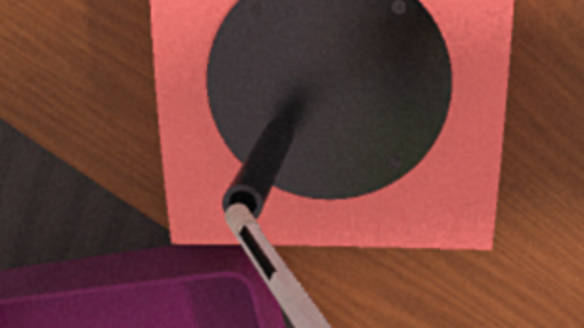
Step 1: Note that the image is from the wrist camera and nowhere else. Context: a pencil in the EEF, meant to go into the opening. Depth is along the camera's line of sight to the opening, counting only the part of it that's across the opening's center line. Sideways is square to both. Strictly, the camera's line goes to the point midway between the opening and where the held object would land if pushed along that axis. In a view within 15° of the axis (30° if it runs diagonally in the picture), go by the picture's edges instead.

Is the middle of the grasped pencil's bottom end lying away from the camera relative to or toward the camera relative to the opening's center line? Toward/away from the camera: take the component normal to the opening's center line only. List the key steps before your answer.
Leading end at (235, 214), opening at (242, 204)
Gap along the axis ≈ 11.2 mm
Pushed straight in, it lands at (243, 199)
Its miss has a component of 4.8 px toward the camera
Scale that way ≈ 3.01 px/mm
Offset = 4.8 / 3.01 = 1.6 mm
=> toward
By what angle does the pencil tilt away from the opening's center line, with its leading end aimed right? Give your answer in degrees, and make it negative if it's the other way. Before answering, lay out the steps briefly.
Leading end at (235, 214)
50 mm back along its center line: (297, 304)
If it were straight, that would be at (191, 302)
The difference has a component of 96.2 px right
At about 4.46 px/mm, that's 96.2 / 4.46 = 21.6 mm
Its back end leans asin(21.6 / 50) = 26° that way, so its leading end points left
=> -26
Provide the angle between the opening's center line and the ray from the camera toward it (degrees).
25 degrees
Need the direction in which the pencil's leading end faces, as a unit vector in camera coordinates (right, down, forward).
[-0.46, -0.49, 0.74]
